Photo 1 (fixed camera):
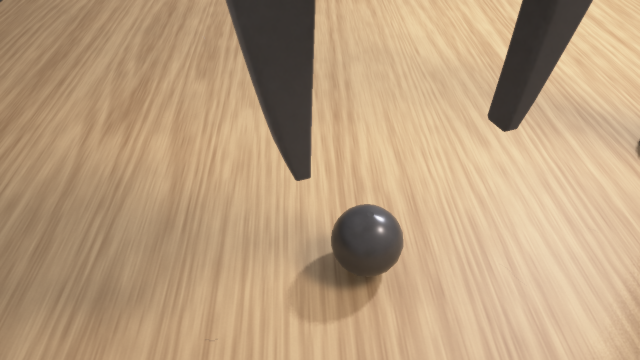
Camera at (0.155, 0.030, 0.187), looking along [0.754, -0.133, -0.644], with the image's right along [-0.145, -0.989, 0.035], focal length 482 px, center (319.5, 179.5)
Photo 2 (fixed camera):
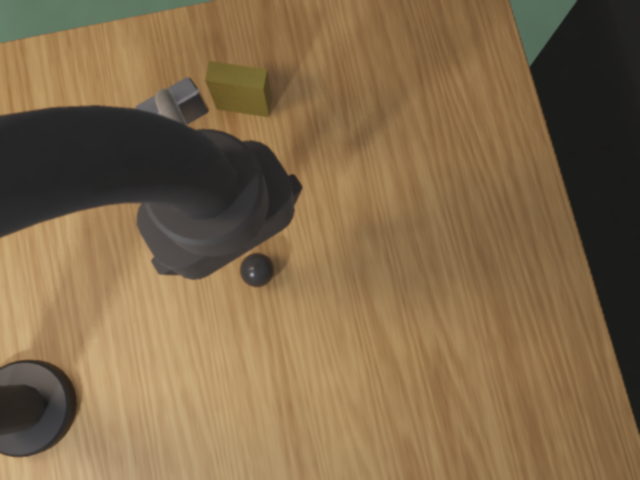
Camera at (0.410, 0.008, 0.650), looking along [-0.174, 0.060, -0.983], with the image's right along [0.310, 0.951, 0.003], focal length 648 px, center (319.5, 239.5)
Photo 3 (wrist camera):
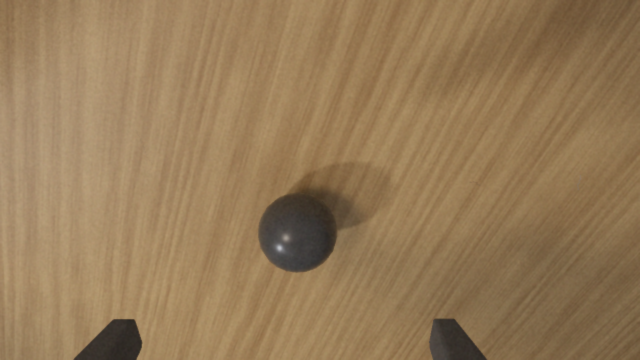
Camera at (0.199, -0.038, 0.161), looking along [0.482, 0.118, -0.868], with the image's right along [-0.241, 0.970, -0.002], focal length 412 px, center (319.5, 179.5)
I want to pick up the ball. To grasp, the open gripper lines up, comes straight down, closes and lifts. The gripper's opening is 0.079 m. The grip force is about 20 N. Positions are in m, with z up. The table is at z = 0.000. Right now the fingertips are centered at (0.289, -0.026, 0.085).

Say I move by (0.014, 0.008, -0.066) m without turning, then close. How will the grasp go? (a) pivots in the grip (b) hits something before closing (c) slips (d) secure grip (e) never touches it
d

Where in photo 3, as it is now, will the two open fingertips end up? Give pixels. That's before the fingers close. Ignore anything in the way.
(215, 230) and (400, 230)

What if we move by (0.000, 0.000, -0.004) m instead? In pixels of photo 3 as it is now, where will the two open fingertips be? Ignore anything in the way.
(144, 318) and (427, 318)

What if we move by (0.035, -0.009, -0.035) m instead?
(147, 312) and (353, 312)

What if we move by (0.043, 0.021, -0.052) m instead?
(230, 307) and (411, 307)

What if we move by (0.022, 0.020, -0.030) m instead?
(225, 313) and (442, 313)

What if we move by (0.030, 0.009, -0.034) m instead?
(196, 314) and (404, 314)
